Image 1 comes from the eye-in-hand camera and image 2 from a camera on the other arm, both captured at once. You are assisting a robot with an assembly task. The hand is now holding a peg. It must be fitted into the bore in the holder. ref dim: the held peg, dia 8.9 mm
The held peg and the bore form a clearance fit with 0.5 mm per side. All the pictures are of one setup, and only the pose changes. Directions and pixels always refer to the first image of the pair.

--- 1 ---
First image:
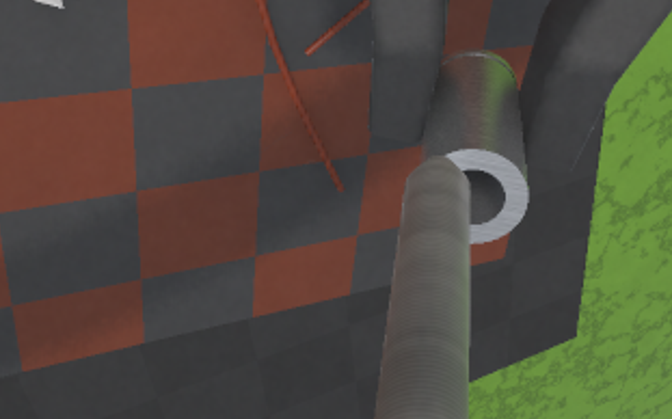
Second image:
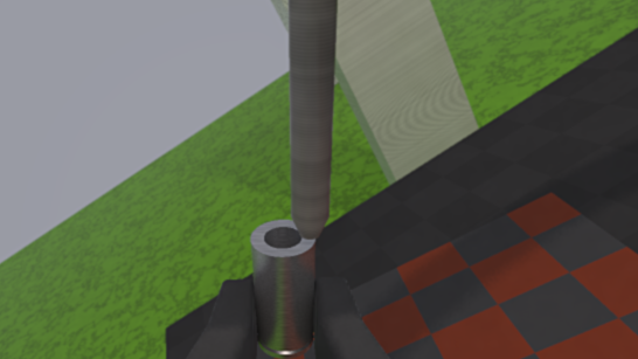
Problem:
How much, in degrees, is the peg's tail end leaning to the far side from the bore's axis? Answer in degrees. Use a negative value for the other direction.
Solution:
0
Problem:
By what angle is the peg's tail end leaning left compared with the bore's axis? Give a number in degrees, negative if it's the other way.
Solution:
0
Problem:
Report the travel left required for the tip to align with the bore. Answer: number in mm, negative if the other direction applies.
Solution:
-5.0

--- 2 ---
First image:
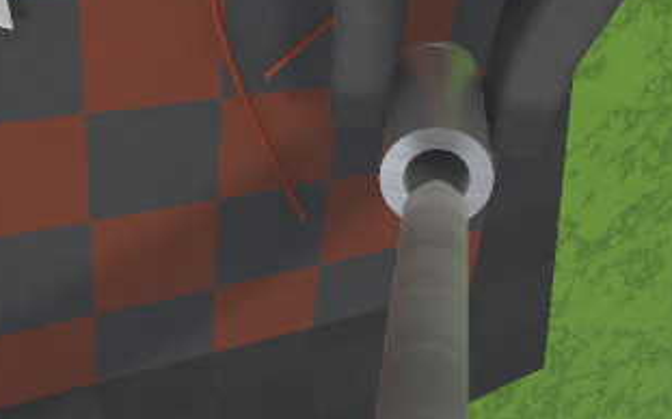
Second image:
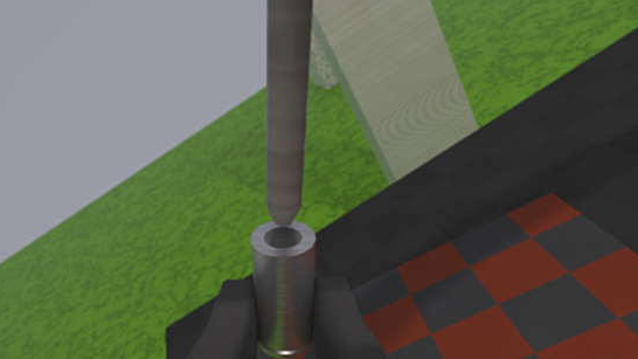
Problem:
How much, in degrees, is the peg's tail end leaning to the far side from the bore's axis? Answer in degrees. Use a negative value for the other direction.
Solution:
-2
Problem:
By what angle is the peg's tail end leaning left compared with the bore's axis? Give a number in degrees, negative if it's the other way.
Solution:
2
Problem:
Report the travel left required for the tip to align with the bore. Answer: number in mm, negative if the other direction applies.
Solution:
-0.1
